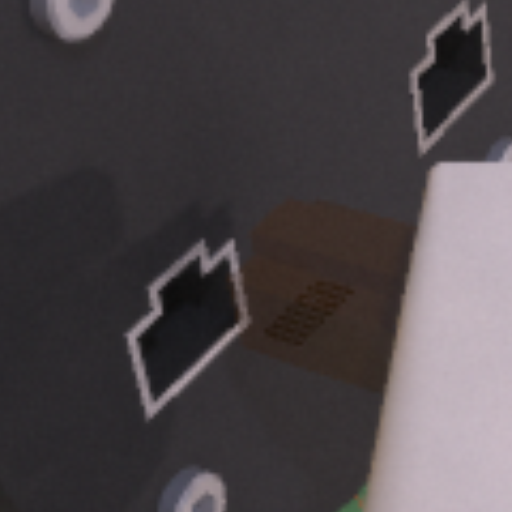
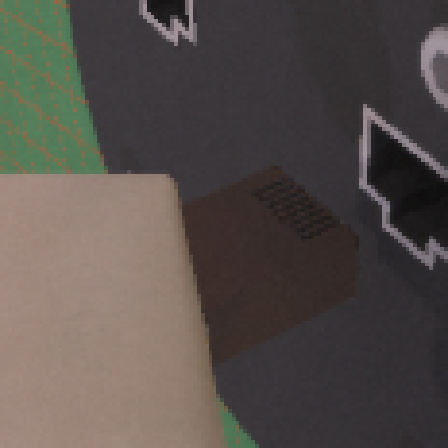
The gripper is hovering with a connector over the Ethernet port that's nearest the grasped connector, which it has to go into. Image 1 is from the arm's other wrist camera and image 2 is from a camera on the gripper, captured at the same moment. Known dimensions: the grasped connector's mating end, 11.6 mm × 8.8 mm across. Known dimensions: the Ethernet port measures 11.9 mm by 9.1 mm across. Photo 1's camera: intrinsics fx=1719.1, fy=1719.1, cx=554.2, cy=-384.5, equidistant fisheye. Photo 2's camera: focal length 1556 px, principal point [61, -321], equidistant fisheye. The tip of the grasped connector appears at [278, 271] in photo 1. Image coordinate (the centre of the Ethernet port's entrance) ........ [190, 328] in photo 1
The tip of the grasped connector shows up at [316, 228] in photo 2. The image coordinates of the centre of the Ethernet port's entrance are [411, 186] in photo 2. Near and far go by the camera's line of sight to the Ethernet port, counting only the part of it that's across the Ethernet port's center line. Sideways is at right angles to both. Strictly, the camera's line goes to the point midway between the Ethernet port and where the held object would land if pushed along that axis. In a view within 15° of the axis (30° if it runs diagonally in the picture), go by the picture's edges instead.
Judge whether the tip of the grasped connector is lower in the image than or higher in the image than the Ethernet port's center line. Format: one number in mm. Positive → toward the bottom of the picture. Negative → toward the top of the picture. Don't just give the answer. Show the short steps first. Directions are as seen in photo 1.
Tip at [278, 271], Ethernet port at [190, 328]
Gap along the axis ≈ 6.0 mm
Pushed straight in, it lands at [214, 250]
Its miss has a component of 81.6 px toward the top of the picture
Scale that way ≈ 12.5 px/mm
Offset = 81.6 / 12.5 = 6.5 mm
So: -6.5
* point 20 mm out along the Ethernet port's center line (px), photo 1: [411, 403]
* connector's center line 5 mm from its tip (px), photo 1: [331, 287]
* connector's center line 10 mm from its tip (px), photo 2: [215, 276]
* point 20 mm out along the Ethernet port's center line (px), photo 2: [199, 277]
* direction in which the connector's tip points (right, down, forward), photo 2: [0.87, -0.24, 0.42]
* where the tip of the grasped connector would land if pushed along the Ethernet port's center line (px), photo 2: [375, 202]
